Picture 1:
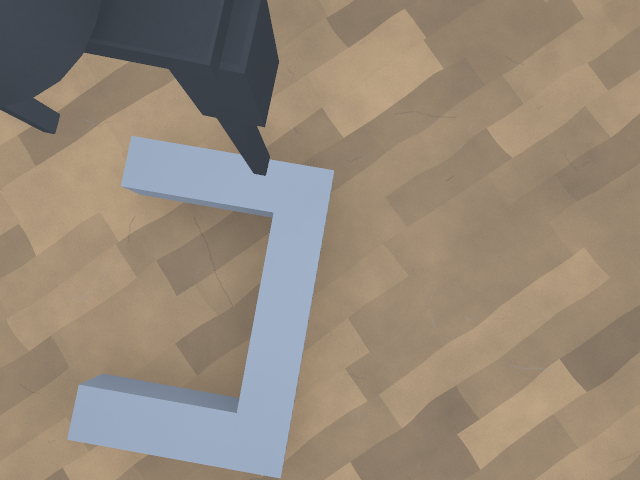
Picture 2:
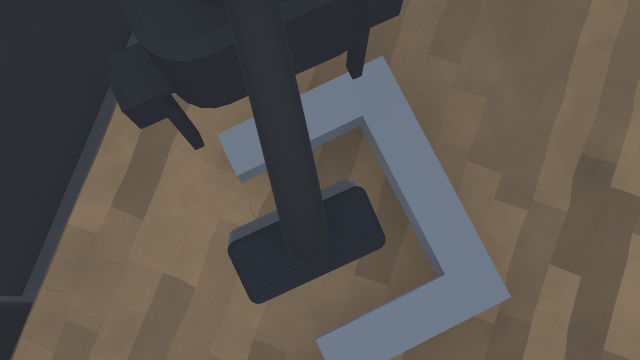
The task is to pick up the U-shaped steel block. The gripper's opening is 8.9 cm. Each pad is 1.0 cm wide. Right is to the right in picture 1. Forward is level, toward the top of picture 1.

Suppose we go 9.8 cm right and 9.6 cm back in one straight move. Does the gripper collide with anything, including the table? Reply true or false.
false
